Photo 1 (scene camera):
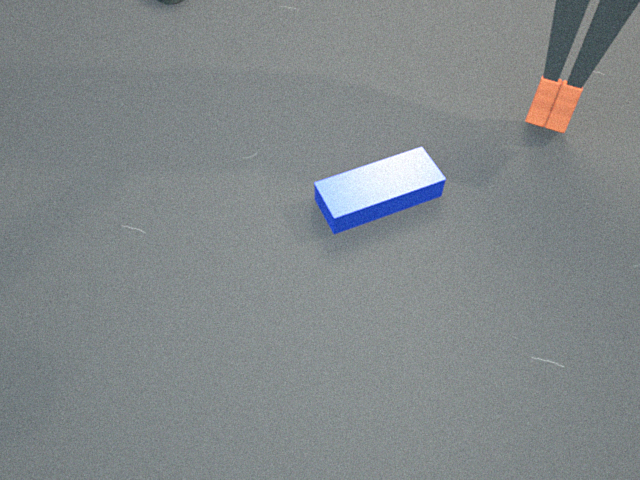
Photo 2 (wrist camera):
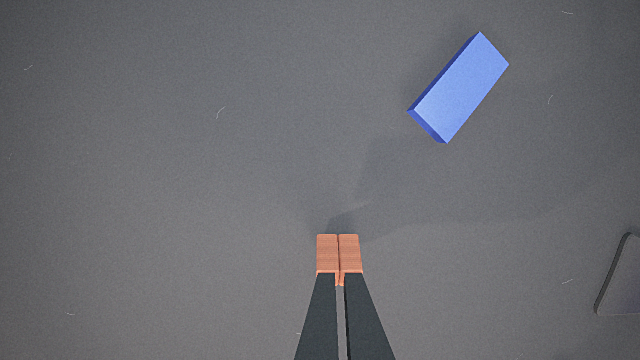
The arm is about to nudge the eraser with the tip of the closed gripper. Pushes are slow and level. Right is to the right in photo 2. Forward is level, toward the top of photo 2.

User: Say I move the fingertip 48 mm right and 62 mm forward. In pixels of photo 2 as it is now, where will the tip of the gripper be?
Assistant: [433, 120]

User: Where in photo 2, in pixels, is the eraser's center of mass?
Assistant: [460, 86]

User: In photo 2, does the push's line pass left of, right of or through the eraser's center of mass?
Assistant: Through it

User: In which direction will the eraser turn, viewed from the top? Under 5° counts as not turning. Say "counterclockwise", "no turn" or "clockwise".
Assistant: no turn

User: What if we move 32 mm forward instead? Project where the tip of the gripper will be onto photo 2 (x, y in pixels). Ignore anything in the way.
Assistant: [337, 180]

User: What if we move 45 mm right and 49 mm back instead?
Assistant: [412, 316]
